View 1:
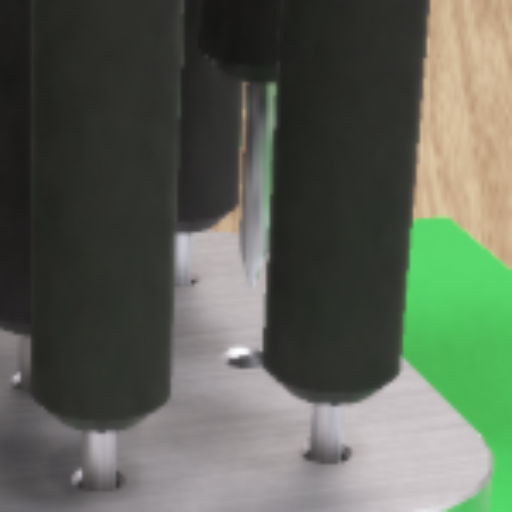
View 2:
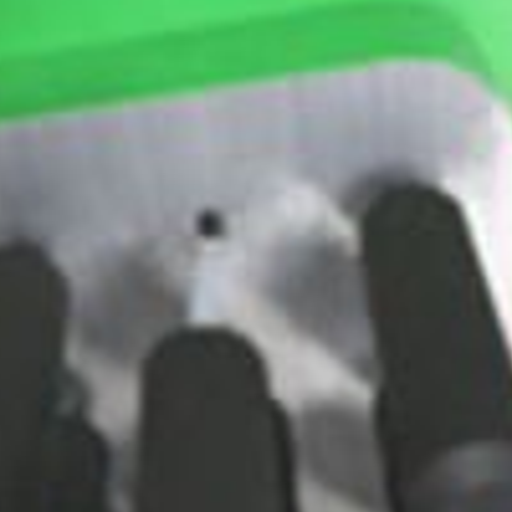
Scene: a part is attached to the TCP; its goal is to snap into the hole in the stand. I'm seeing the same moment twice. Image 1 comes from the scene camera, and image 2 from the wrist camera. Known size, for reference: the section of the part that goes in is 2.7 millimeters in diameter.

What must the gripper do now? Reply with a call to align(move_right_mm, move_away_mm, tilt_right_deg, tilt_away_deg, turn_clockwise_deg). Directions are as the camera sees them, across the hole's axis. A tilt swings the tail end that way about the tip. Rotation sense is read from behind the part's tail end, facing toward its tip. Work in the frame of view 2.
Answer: align(0.6, 0.4, 1, 0, 0)
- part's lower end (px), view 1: (251, 287)
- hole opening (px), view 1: (245, 358)
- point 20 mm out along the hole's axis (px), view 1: (255, 145)
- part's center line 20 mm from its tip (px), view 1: (263, 67)
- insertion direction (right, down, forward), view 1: [0.00, 0.89, 0.46]
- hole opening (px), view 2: (210, 228)
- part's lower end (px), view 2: (204, 256)
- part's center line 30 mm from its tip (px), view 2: (204, 436)
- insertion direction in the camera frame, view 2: [-0.01, -0.66, 0.75]
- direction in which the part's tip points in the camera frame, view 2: [0.00, -0.66, 0.76]
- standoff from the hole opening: 7 mm
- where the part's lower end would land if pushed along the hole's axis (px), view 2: (203, 224)
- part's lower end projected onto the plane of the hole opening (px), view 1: (248, 355)
